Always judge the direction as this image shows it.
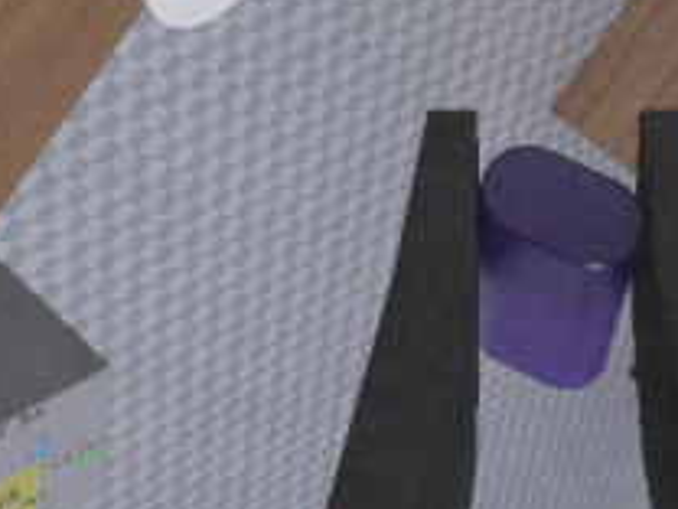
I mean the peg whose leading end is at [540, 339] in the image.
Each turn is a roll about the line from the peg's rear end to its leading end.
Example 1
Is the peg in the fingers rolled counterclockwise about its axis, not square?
no
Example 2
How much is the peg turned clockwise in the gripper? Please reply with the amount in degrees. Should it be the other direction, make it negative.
26
